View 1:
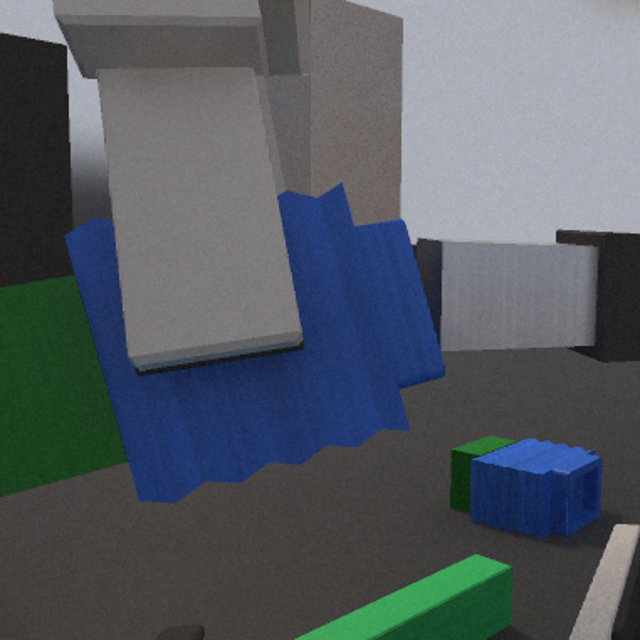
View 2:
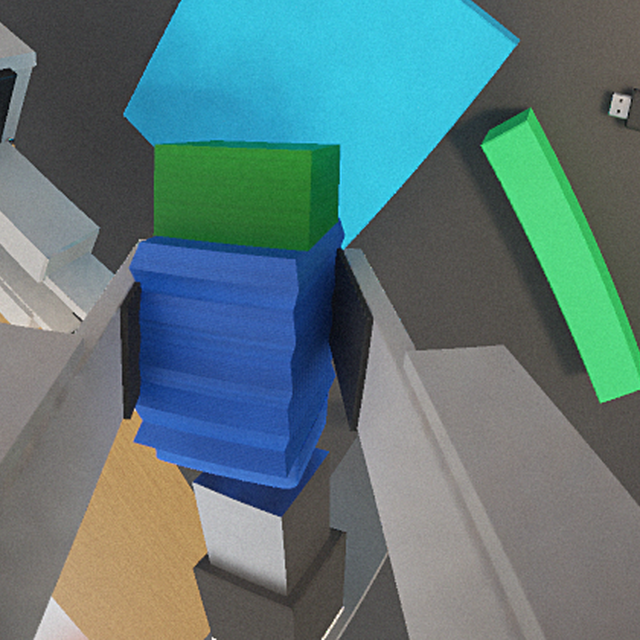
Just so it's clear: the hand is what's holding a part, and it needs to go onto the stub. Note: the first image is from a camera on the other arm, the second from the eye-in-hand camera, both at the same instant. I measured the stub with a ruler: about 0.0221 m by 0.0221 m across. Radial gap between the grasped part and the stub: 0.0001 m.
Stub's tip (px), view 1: (428, 291)
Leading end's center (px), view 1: (411, 306)
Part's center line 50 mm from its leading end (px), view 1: (117, 372)
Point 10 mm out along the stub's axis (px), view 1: (378, 291)
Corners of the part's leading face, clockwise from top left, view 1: (403, 215), (447, 376), (417, 381), (380, 247)
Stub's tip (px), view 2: (262, 468)
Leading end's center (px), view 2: (245, 440)
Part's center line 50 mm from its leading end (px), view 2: (253, 229)
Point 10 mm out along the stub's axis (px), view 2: (259, 437)
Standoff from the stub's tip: 4.6 mm
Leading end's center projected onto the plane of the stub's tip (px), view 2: (247, 454)
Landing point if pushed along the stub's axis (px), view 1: (434, 305)
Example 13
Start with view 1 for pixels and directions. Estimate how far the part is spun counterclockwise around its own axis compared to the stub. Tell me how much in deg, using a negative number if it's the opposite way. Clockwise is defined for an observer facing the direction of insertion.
13.5
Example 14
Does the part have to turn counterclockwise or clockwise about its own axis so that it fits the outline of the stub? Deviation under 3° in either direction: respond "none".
Clockwise
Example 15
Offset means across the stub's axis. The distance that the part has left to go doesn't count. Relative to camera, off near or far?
Near
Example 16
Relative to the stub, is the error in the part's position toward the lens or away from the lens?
Toward the lens
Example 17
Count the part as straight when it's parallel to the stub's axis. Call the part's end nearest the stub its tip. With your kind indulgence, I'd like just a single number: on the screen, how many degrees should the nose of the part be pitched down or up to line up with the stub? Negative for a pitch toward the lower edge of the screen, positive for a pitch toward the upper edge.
-12.9°
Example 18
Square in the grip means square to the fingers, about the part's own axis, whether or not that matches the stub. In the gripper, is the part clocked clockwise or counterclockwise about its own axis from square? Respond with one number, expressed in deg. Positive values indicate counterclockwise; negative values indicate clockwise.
-17.9
